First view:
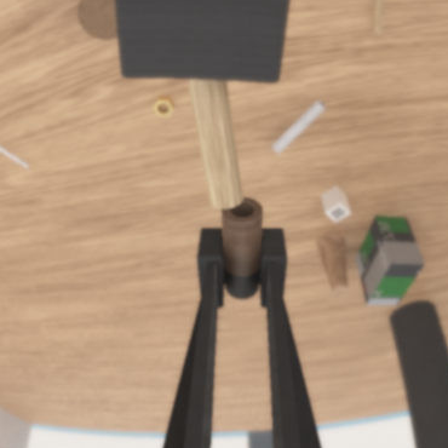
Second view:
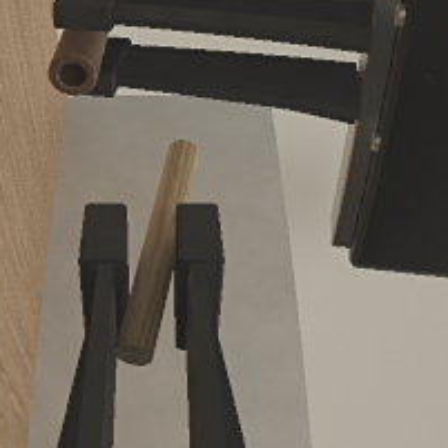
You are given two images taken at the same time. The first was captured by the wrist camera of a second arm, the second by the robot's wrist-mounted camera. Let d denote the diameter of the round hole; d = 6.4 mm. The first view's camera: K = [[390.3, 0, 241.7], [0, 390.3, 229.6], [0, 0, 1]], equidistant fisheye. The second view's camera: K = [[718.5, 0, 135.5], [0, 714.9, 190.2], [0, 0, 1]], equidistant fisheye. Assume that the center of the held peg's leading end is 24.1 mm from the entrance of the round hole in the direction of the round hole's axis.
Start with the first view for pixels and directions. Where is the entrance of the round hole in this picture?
(242, 208)
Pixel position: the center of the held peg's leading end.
(226, 199)
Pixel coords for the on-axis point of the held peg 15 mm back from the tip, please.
(213, 120)
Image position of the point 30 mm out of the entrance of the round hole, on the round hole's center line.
(242, 106)
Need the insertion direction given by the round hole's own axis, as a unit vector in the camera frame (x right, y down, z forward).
[0.00, 0.73, 0.69]
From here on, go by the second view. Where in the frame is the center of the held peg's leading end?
(183, 151)
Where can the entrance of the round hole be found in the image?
(72, 75)
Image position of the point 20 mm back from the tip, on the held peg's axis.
(165, 225)
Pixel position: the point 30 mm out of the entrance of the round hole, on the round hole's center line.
(47, 153)
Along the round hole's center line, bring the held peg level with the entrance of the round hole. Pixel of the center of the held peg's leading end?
(186, 89)
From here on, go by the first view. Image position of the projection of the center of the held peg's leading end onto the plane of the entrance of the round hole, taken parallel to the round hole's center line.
(229, 284)
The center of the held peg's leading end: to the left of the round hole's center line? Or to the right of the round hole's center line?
Left
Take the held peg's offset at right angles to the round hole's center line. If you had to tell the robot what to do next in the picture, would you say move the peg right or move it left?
I'd say move it right.
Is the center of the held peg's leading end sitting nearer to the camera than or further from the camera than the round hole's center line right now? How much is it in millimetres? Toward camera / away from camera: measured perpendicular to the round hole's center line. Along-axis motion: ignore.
25.9 mm nearer
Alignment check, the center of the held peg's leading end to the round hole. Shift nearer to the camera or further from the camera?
Further
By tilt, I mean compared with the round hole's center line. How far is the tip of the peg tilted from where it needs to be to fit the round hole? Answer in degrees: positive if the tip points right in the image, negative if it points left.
+7°
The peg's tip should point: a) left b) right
a
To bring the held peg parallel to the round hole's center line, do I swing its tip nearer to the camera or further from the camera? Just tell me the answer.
Further
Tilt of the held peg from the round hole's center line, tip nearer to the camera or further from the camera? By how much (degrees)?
7 degrees nearer
